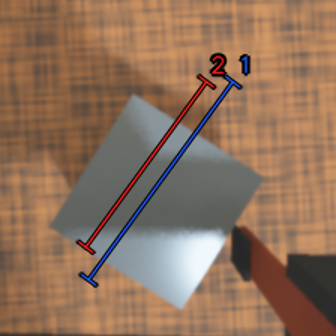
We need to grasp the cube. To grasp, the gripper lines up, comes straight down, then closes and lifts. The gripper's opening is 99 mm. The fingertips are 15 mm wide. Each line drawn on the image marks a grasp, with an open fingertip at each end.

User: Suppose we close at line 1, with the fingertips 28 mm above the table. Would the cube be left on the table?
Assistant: No
